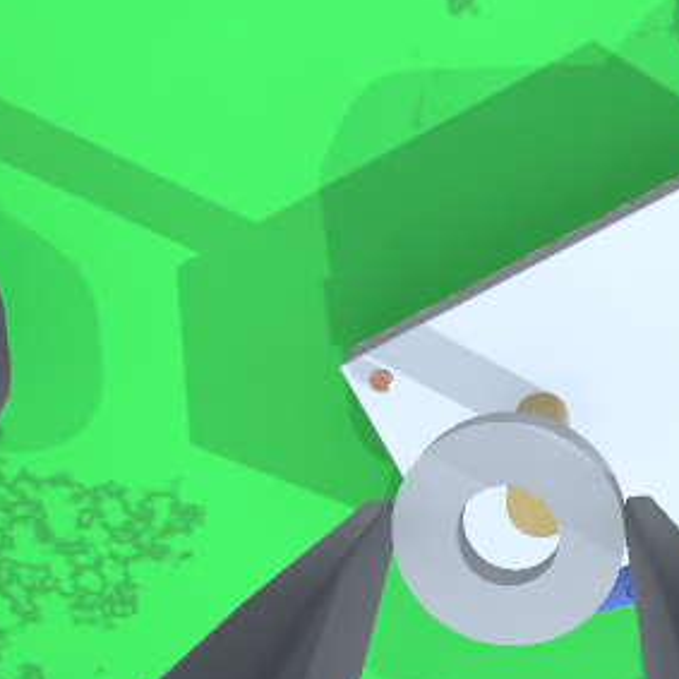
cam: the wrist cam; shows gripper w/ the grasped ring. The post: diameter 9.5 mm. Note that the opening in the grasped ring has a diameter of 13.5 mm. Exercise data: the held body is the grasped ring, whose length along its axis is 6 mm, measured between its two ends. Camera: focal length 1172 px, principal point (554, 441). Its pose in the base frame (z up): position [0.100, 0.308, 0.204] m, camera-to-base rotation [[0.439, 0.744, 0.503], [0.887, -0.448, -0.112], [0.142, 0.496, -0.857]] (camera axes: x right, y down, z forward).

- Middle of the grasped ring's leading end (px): (513, 521)
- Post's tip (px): (540, 504)
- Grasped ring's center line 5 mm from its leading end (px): (508, 533)
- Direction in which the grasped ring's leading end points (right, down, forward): [0.10, -0.24, 0.97]
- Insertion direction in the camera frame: [-0.01, -0.26, 0.97]
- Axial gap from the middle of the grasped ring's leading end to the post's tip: 0.38 cm
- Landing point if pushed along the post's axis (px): (514, 512)
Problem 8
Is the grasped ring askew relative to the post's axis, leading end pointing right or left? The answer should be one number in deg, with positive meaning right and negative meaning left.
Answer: 6
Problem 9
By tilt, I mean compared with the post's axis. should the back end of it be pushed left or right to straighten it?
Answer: right
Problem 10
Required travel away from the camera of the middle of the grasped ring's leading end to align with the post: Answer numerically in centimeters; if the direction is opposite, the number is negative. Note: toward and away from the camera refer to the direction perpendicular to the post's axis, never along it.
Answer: -0.13
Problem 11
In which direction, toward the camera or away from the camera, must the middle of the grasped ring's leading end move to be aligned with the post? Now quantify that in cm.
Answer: Toward, 0.13 cm
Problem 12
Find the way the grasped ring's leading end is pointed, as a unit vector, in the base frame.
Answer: [0.35, 0.09, -0.93]
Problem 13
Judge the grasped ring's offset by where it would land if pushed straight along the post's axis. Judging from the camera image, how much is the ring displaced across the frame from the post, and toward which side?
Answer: 3.6 mm toward the left
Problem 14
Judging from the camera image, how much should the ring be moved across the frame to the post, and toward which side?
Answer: 3.6 mm toward the right
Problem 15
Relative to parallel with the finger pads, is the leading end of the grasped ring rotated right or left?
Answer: Right
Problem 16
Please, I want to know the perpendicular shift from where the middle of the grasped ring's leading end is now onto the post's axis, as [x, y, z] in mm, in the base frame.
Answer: [0.7, 3.8, 0.2]
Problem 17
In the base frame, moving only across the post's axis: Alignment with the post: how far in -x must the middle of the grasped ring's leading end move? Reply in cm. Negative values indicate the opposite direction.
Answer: -0.07
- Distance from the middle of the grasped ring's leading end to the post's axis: 0.38 cm
